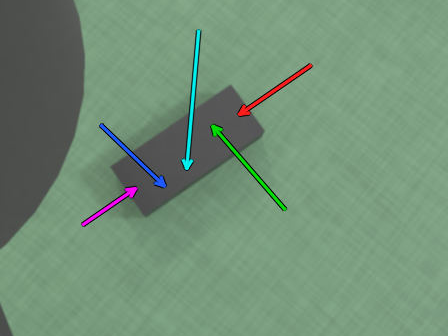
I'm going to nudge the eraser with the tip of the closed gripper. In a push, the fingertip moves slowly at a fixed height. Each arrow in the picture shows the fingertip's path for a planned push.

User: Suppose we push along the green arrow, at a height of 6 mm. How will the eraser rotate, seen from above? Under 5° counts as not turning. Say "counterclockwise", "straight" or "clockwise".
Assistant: counterclockwise
